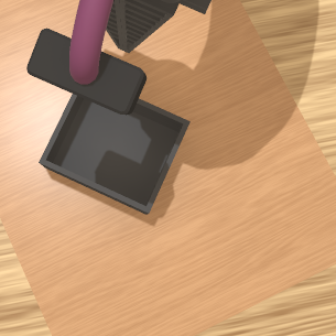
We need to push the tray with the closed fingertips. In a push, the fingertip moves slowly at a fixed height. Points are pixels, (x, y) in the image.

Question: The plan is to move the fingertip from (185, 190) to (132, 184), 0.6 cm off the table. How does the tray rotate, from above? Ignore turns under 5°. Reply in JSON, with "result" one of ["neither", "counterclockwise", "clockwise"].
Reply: {"result": "clockwise"}
